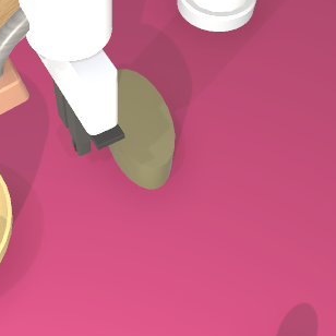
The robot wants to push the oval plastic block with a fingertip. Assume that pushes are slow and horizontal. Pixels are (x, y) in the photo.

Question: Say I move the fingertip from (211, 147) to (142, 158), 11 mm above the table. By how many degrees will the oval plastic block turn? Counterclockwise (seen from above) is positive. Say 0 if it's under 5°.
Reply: -34
